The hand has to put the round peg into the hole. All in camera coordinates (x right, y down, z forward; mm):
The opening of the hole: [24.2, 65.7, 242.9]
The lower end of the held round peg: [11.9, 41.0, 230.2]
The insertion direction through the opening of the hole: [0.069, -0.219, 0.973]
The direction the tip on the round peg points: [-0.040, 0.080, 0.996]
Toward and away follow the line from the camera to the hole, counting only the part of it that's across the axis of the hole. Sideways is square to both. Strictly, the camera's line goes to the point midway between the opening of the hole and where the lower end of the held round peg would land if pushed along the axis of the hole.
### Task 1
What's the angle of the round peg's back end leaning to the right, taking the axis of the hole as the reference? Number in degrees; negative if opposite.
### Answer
7

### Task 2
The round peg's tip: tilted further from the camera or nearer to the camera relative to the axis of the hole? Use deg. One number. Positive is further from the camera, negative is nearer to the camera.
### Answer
17

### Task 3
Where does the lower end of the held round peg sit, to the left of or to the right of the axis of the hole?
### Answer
Left

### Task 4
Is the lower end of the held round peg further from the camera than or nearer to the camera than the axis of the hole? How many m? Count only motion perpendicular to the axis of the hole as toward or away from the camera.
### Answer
Nearer, 0.0272 m
